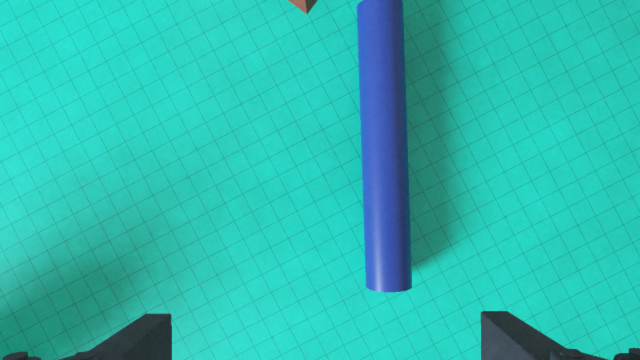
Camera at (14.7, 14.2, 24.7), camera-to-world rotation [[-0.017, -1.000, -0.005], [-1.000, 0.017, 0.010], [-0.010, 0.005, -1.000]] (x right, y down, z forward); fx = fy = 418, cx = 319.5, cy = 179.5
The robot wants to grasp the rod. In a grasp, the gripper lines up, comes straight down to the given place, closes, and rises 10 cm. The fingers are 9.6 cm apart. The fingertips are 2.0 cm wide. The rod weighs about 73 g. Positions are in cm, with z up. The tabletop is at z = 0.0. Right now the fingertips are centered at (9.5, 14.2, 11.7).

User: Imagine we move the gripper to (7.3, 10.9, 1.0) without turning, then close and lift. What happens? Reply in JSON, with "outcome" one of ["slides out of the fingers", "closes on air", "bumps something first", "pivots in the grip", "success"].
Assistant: {"outcome": "closes on air"}

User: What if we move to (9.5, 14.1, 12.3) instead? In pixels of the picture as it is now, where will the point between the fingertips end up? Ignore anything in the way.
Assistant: (330, 352)

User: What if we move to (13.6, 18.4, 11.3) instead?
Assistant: (192, 215)

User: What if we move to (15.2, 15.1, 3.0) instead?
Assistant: (307, 169)

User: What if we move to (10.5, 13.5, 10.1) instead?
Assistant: (347, 297)

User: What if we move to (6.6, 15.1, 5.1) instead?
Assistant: (307, 350)

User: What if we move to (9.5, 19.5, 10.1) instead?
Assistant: (175, 327)
